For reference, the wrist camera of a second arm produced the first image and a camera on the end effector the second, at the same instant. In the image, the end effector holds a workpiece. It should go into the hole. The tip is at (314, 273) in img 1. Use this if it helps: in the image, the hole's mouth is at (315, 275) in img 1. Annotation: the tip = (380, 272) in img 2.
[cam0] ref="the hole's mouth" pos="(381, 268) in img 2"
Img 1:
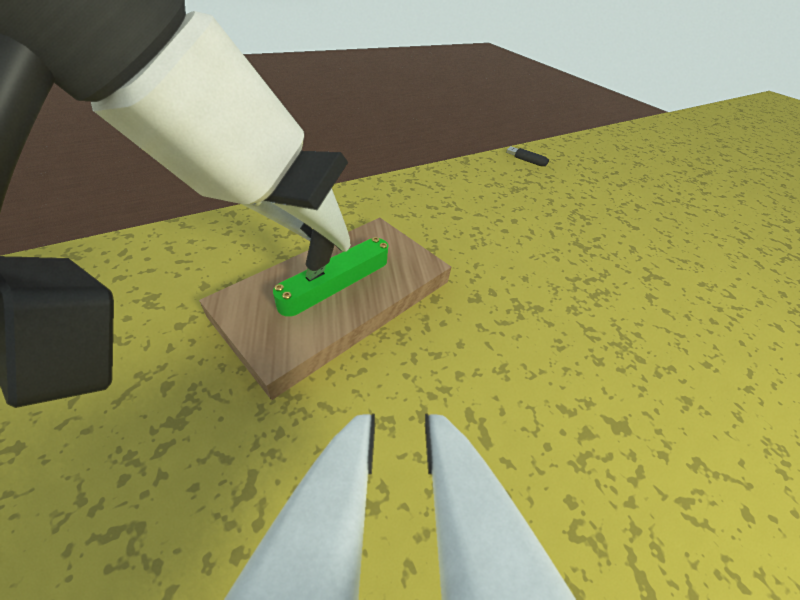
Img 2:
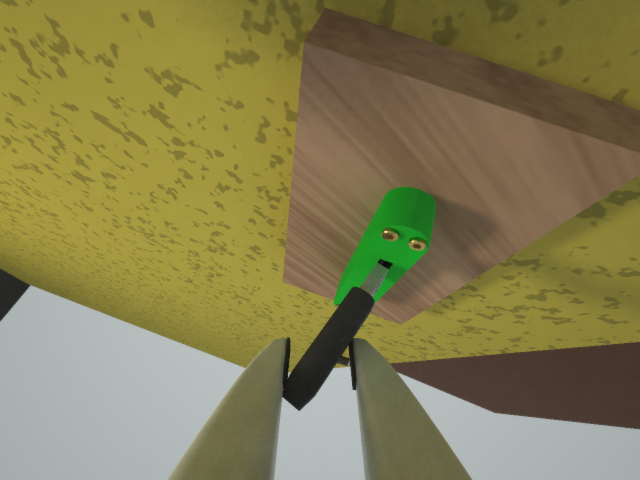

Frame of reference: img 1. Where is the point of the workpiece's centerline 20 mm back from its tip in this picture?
(319, 254)
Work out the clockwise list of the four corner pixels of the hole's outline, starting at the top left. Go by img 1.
(304, 277), (321, 269), (325, 273), (309, 281)
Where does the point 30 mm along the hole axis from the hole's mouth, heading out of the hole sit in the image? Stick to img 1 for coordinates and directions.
(311, 237)
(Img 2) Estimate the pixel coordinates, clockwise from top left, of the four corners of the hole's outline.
(380, 258), (393, 263), (382, 276), (370, 272)
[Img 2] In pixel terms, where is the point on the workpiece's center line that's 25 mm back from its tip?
(341, 329)
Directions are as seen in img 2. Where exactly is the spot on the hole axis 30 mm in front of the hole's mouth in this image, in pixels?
(361, 350)
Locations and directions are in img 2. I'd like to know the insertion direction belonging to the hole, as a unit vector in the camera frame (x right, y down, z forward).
[0.30, -0.82, 0.48]
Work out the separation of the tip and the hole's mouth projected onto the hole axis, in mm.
2.0
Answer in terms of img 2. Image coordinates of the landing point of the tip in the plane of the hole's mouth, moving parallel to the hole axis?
(381, 267)
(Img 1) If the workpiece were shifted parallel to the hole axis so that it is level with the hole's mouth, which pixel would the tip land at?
(315, 275)
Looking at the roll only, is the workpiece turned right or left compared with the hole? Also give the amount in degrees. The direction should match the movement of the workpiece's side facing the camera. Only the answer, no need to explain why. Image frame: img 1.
8° right
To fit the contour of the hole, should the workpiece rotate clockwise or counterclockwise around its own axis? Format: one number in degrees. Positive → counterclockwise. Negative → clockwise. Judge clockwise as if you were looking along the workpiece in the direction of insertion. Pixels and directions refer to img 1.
-8
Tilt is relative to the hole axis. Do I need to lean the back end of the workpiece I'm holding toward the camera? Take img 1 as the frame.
No.
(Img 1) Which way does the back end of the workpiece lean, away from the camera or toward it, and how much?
Toward the camera, 14 degrees.
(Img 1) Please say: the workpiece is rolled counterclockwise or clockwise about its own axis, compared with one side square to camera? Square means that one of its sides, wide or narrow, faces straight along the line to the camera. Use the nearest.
Clockwise
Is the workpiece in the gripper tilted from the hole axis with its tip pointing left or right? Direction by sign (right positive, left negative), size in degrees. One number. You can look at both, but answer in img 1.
-11
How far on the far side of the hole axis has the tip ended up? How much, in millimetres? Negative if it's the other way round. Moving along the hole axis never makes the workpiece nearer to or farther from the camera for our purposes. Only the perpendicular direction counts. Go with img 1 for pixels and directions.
-0.1
